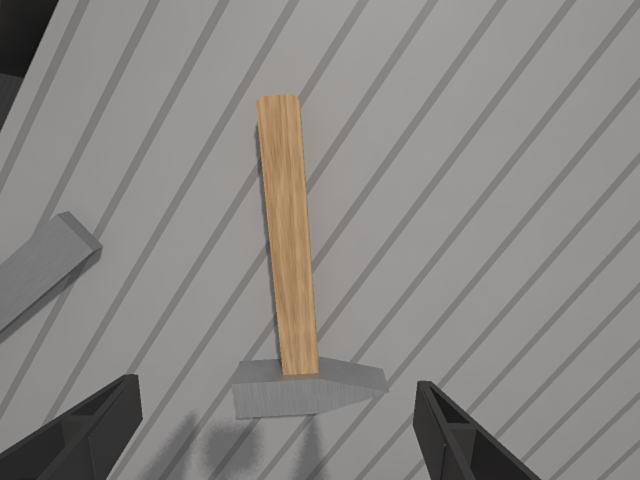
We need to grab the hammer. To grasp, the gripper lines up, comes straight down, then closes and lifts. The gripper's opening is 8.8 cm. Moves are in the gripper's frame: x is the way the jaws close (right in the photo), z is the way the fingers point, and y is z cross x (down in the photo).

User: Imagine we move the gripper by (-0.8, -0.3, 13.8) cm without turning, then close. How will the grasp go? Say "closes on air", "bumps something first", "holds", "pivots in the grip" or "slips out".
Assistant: closes on air

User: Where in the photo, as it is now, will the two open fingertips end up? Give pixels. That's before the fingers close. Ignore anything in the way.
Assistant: (221, 256) and (351, 260)
